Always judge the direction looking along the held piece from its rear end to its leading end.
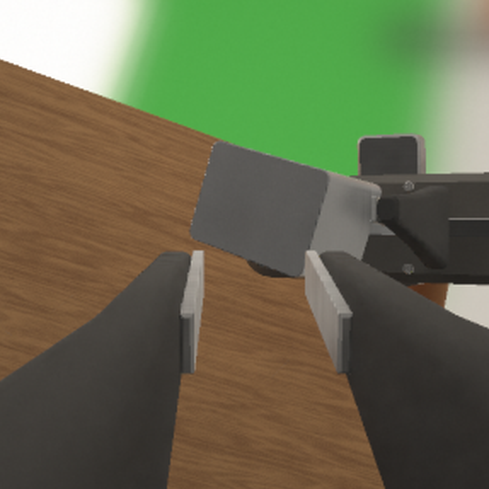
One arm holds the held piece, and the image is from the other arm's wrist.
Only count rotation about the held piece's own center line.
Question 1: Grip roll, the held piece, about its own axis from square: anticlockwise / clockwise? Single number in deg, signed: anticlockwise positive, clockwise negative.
+17
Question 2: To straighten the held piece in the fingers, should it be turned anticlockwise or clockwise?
Clockwise
